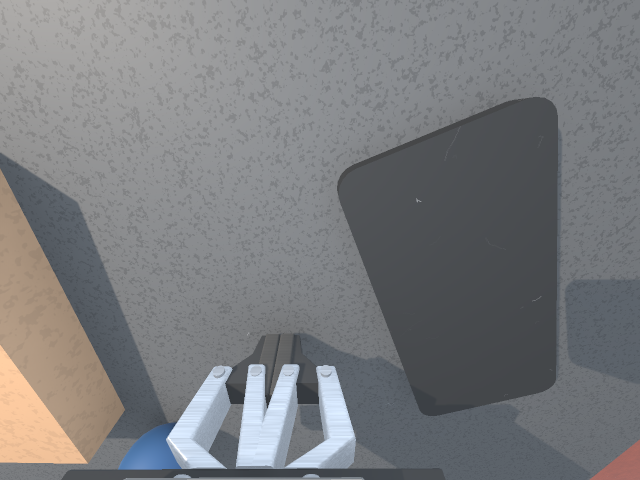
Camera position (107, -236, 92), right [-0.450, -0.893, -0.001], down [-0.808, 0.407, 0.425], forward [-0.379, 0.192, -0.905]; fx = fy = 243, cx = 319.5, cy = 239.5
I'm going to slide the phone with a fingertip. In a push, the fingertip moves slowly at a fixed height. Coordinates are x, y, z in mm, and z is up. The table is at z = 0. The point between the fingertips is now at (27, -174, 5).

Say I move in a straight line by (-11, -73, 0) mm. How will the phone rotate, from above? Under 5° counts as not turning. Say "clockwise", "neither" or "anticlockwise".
neither
